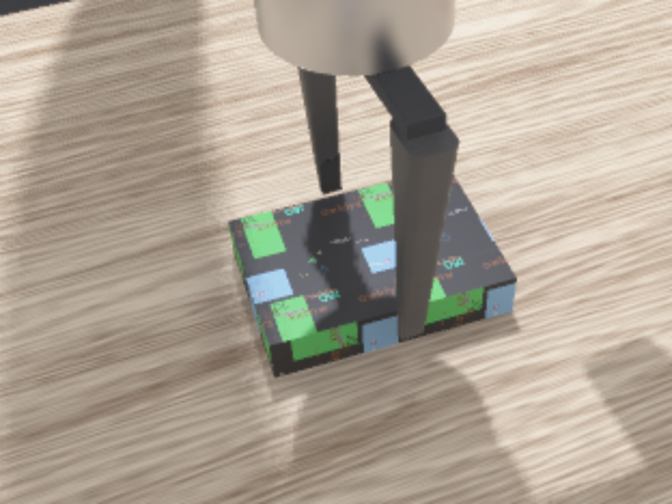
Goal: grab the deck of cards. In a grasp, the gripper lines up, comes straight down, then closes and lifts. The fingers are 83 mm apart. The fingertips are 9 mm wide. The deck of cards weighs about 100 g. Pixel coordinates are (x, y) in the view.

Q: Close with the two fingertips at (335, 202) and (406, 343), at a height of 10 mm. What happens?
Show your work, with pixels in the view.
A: Way in: clear.
The fingers overlap it by 10 mm from their tips.
Width at the pads: 68 mm
Once gripped, the pads press on it head-on.
Weight: about 100 g
Center of mass: (368, 265), 0 mm horizontally from the middle of where it's gripped
The pads can hold that.
Answer: It's held firmly, and lifts cleanly.
